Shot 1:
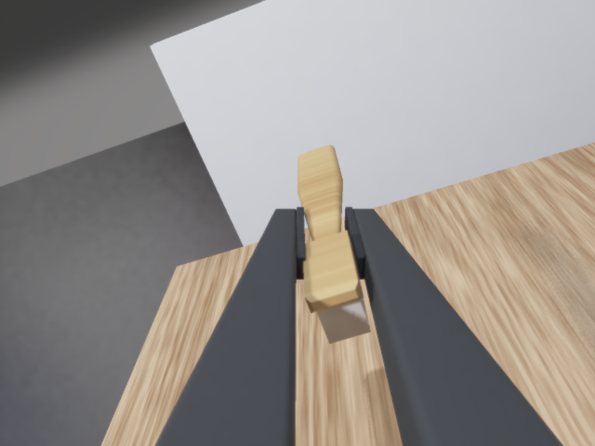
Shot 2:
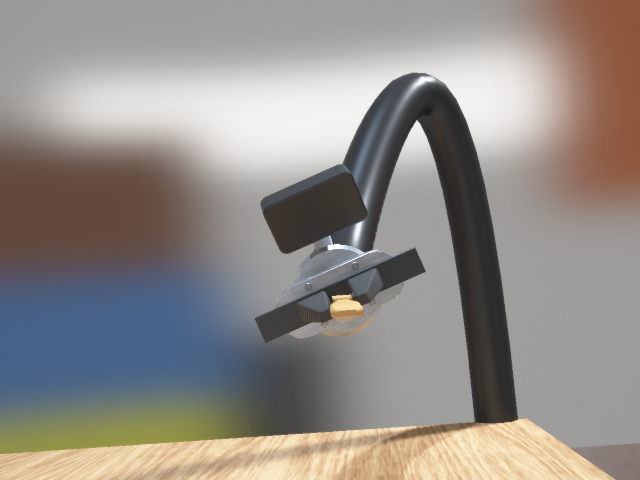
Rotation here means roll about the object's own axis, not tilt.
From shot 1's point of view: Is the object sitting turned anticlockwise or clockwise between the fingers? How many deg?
19.5° anticlockwise
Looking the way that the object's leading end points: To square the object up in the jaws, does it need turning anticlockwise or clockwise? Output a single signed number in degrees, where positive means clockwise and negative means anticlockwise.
19.5
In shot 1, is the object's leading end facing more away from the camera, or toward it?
away
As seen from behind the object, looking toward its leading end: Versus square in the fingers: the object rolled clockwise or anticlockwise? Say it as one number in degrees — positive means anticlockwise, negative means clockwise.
19.5
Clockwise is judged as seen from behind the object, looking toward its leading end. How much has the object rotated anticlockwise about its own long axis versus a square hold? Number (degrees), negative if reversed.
19.5
